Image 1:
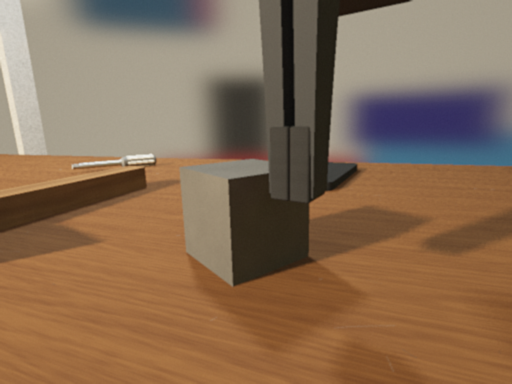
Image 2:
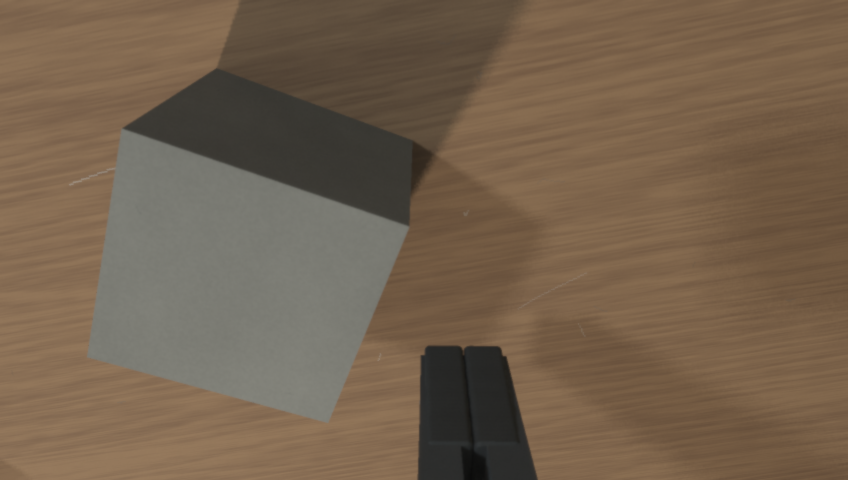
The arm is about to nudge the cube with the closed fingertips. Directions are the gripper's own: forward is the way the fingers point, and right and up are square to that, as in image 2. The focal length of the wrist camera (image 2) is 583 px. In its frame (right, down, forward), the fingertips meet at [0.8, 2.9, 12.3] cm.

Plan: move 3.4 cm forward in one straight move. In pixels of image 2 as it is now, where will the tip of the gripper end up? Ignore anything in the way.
[453, 290]

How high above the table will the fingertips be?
0.9 cm

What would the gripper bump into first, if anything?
Nothing
